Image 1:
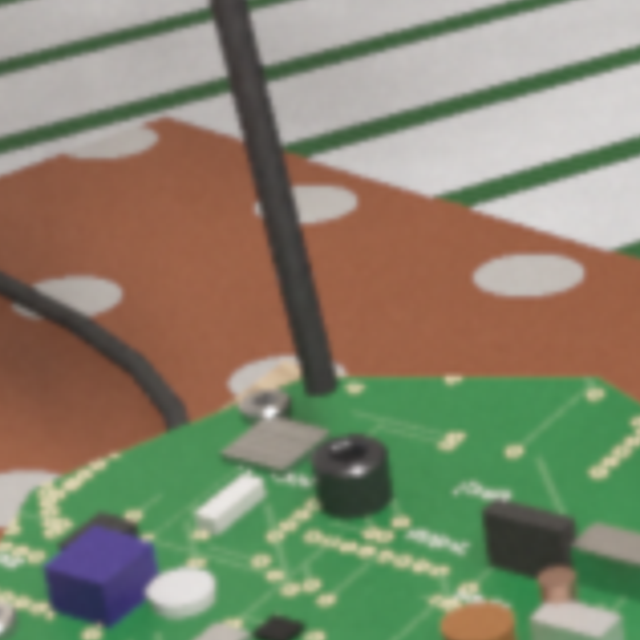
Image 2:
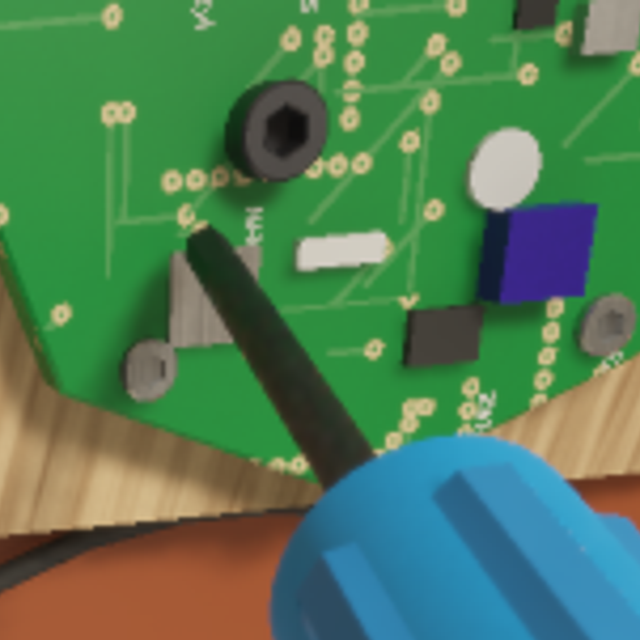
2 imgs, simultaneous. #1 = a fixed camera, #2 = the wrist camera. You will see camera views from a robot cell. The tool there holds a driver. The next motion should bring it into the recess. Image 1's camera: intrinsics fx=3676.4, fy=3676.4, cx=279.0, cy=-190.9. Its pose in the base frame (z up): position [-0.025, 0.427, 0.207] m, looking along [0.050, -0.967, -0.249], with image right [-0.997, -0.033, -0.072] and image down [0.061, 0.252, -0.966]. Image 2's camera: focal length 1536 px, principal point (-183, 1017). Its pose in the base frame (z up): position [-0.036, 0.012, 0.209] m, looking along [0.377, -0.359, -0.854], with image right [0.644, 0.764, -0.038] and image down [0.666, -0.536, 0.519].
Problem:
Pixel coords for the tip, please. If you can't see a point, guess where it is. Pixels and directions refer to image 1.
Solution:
(322, 392)

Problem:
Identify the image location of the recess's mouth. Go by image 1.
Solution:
(348, 451)

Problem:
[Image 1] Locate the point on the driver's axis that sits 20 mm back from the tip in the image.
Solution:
(283, 230)

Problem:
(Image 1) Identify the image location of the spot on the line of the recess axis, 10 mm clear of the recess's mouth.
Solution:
(336, 374)

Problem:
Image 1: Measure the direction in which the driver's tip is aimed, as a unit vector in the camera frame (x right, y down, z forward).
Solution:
[0.23, 0.96, 0.15]

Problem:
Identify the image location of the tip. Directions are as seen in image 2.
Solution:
(204, 246)

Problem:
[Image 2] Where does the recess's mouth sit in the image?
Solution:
(286, 131)

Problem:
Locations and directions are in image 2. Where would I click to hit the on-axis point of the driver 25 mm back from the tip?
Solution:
(256, 327)

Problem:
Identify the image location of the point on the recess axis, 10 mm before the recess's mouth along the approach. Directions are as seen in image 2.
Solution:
(322, 133)

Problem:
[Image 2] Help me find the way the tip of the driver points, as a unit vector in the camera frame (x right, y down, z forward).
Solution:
[0.00, -0.67, 0.75]

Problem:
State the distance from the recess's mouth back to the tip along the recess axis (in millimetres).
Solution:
1.4

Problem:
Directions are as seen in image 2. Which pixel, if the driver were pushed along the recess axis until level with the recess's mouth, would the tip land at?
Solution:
(200, 245)

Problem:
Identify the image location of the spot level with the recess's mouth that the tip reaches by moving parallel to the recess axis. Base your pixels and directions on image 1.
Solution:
(324, 402)

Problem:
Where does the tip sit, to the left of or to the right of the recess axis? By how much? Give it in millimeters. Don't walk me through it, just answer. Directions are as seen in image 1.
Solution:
1.9 mm left

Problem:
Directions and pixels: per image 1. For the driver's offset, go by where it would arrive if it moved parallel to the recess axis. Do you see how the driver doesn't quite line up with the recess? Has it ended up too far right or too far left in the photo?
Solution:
It's ended up too far left.

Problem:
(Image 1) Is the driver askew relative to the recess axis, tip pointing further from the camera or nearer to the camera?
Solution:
nearer

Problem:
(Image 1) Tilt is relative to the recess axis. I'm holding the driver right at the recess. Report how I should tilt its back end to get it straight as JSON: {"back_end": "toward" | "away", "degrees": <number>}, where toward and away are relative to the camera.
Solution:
{"back_end": "toward", "degrees": 10.8}

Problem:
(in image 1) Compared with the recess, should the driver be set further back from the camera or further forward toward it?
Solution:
Further forward

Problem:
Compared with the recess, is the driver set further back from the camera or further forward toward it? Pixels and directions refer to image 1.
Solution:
Further back

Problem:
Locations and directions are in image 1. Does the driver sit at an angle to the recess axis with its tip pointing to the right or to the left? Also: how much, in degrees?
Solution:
4.7° right

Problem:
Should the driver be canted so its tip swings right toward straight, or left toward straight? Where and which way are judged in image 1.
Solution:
Left

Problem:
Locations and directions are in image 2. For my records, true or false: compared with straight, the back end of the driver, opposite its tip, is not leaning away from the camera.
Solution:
True
